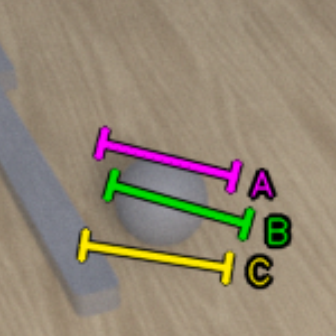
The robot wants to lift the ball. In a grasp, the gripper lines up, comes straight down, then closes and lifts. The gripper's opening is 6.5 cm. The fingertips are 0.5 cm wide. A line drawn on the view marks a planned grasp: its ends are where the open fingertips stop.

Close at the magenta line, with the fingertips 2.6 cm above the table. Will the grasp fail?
Yes
